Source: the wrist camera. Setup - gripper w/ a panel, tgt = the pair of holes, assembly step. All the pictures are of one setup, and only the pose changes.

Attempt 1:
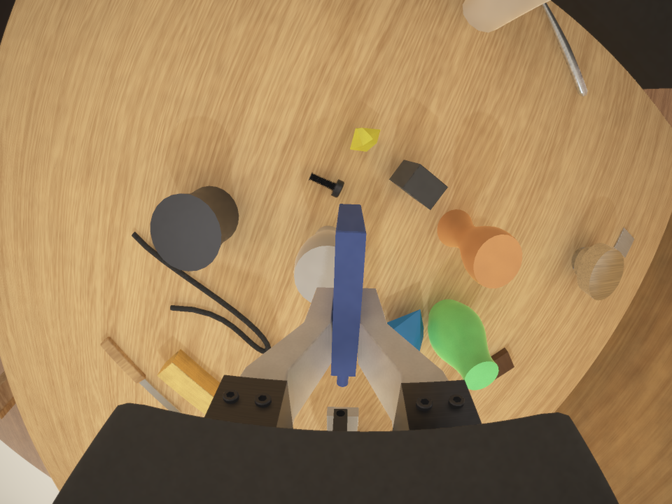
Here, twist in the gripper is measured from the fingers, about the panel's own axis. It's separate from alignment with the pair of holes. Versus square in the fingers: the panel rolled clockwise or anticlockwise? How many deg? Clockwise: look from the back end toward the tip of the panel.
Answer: 0 deg

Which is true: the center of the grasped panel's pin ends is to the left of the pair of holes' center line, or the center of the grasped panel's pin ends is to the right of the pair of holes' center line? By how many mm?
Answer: 0.7 mm right

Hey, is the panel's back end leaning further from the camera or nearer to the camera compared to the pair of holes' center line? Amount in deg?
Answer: 1 deg further

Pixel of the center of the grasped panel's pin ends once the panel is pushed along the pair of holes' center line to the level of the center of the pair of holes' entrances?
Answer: (341, 423)

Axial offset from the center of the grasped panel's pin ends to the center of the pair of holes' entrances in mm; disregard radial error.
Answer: 46.0 mm

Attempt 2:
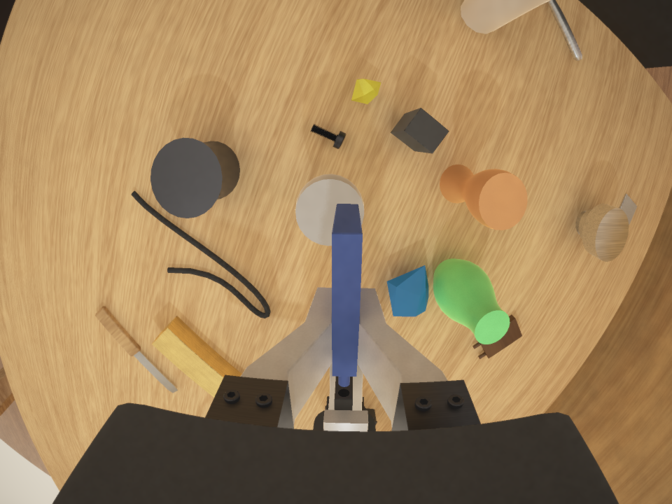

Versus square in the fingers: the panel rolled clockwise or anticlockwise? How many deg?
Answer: 0 deg

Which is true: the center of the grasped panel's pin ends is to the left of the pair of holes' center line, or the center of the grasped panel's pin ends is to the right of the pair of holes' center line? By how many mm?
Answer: 0.0 mm

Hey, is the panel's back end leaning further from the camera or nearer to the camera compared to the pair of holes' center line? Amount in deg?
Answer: 0 deg

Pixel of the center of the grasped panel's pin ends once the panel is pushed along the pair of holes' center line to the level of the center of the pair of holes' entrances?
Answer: (344, 369)

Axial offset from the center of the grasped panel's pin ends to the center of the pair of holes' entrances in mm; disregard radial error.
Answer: 5.4 mm

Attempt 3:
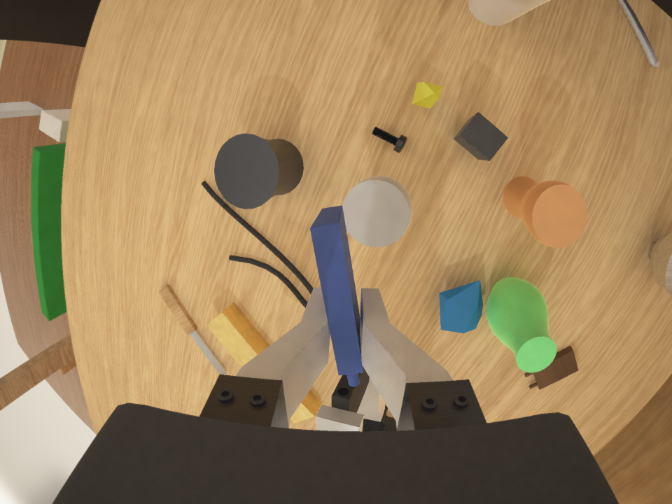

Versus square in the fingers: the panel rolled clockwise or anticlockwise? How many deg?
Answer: 0 deg

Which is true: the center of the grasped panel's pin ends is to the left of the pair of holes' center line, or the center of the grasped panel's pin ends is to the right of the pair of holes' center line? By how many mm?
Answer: 0.0 mm

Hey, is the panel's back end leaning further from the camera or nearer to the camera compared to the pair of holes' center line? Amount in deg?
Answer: 3 deg further

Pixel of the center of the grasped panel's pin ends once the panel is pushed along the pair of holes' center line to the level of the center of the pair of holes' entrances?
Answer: (353, 369)

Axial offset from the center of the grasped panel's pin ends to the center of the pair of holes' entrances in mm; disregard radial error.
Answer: 4.0 mm

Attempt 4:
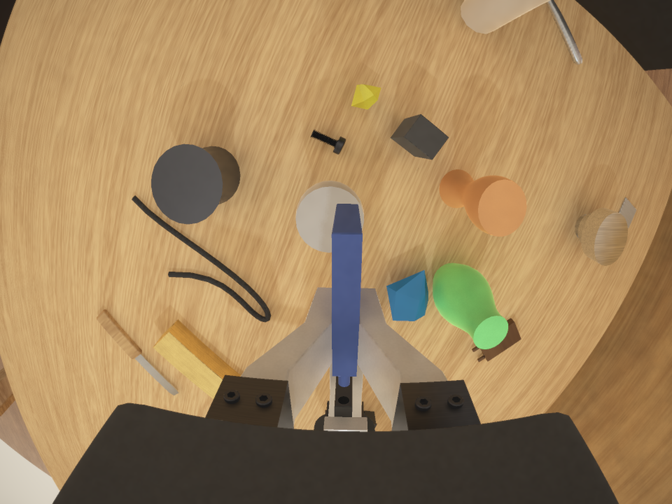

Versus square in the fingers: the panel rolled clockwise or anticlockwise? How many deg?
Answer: 0 deg

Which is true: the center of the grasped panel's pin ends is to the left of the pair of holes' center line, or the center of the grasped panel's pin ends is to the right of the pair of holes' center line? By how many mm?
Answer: 0.0 mm

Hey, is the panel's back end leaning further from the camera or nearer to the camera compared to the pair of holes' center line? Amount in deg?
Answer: 0 deg

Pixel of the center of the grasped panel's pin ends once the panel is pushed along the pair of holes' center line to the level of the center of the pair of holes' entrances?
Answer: (344, 376)

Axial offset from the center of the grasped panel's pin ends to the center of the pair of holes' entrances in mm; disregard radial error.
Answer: 10.0 mm

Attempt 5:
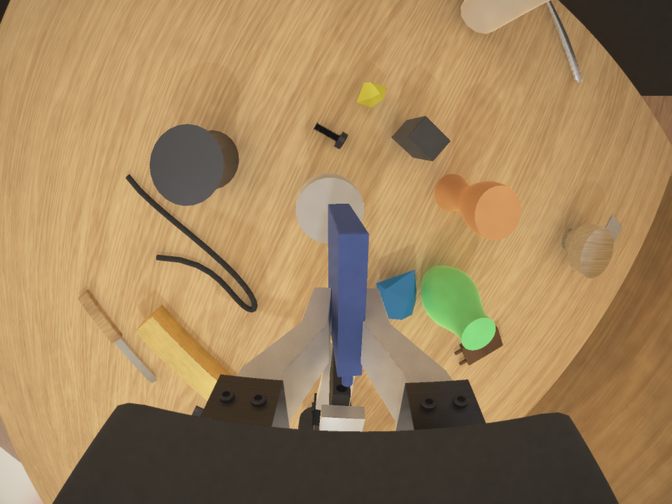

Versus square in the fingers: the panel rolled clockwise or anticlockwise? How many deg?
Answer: 8 deg anticlockwise

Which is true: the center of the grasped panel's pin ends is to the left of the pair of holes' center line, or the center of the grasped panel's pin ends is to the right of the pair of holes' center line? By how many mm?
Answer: 0.4 mm right

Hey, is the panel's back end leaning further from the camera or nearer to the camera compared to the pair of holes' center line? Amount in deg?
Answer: 1 deg nearer

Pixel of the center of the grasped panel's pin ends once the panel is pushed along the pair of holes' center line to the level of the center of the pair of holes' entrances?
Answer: (341, 368)

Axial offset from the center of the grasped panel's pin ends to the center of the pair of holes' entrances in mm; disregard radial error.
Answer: 5.1 mm

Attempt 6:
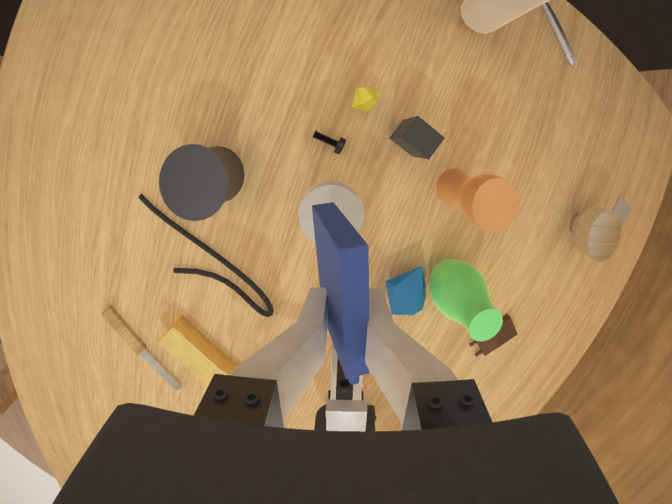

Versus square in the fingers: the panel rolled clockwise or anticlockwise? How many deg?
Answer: 16 deg anticlockwise

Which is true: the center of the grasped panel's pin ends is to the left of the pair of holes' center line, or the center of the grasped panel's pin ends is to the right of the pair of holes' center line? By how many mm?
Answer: 0.4 mm left

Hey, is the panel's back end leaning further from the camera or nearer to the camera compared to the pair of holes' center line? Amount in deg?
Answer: 7 deg nearer

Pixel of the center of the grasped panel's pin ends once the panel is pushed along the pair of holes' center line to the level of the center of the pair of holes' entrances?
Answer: (344, 373)

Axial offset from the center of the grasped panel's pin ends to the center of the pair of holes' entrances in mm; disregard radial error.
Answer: 10.3 mm

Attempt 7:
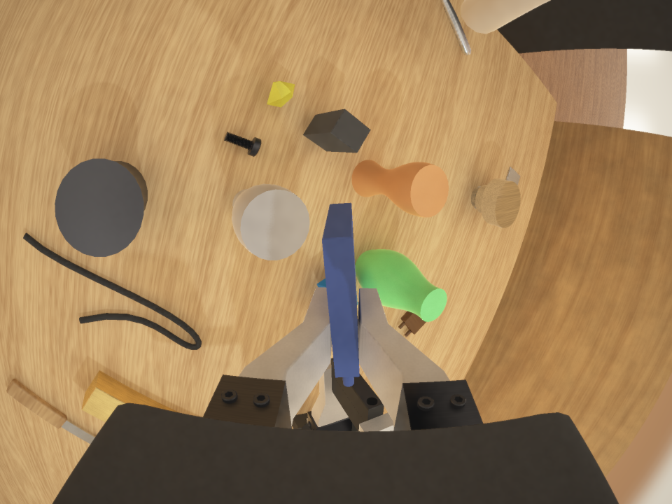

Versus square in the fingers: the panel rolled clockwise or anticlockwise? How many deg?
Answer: 0 deg

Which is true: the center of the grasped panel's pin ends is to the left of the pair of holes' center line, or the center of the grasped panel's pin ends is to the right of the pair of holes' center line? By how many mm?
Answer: 3.3 mm left

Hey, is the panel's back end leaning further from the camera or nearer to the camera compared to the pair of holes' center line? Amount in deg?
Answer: 2 deg nearer

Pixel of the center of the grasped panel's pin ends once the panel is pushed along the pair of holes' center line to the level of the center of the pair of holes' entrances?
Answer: (348, 373)

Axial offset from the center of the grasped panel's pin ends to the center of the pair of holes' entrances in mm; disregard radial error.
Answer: 8.7 mm

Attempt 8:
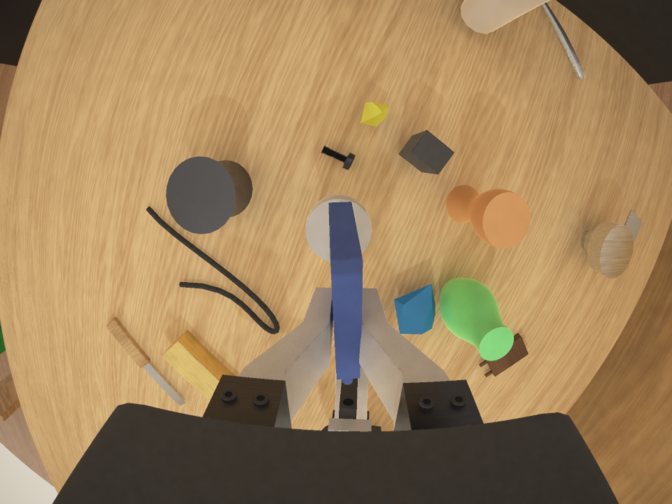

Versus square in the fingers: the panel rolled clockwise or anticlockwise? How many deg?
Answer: 4 deg anticlockwise

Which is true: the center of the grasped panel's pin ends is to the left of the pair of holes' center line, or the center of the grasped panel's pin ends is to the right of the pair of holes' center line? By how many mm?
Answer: 2.3 mm left

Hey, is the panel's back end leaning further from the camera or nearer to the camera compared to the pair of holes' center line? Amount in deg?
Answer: 15 deg nearer

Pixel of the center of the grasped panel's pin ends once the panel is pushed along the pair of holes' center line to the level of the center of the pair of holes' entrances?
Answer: (345, 376)

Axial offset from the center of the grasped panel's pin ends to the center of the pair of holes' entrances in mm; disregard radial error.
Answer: 13.3 mm
